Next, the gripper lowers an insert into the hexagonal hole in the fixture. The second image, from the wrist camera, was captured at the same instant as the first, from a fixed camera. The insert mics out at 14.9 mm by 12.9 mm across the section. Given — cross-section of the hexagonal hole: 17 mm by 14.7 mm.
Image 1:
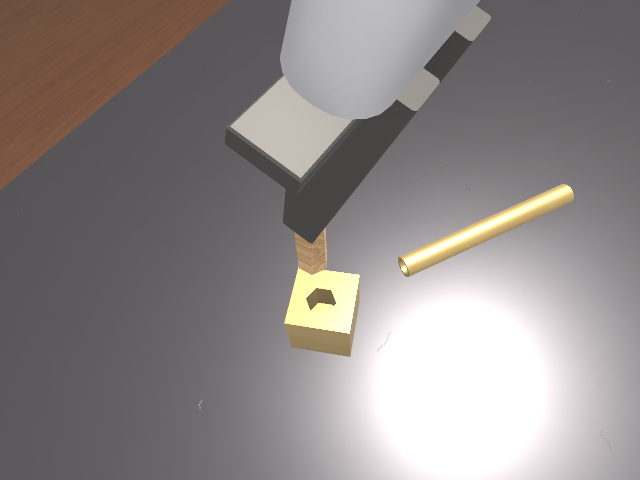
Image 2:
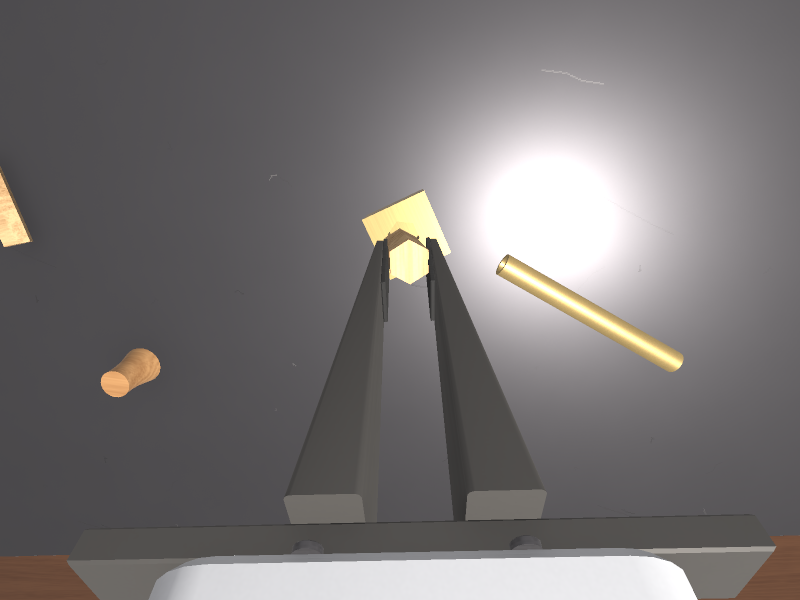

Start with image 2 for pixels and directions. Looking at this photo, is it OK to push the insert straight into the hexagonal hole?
No. Tilt the insert's back end 5 degrees to the left and 2 degrees toward the bottom of the picture, pivoting on its tip. Turn it 23 degrees anticlockwise, as seen from its back end. Move the insert 1 mm to the right and 1 mm toward the bottom of the picture. Then push it straight in.
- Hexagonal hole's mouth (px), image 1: (321, 300)
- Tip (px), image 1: (313, 262)
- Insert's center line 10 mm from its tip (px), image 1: (311, 249)
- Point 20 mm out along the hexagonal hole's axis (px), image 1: (318, 283)
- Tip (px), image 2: (400, 245)
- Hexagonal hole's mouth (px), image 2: (403, 236)
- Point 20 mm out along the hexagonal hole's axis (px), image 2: (402, 241)
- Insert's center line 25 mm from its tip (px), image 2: (404, 252)
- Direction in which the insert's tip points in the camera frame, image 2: [-0.06, -0.23, 0.97]
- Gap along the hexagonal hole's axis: 40 mm
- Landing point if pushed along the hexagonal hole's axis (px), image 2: (402, 233)
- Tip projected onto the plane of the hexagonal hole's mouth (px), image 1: (318, 300)
